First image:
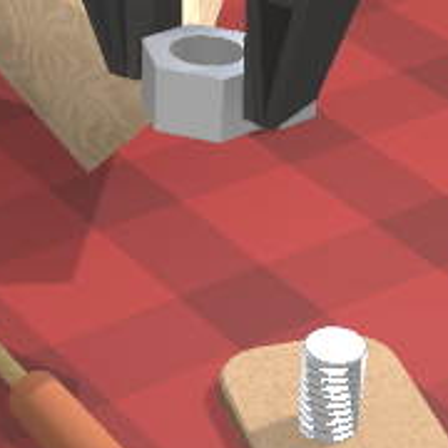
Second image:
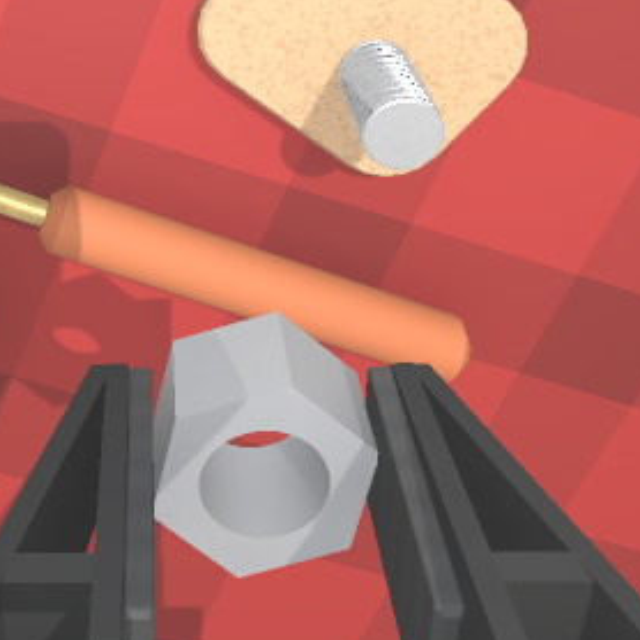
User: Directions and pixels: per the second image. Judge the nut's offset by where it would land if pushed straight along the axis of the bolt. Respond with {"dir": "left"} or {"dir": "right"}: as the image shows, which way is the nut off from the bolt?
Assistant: {"dir": "left"}
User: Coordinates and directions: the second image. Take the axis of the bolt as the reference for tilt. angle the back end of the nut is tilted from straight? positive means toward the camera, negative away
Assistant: +3.4°
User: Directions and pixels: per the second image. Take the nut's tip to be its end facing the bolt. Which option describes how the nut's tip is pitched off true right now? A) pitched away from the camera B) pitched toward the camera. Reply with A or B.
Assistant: A
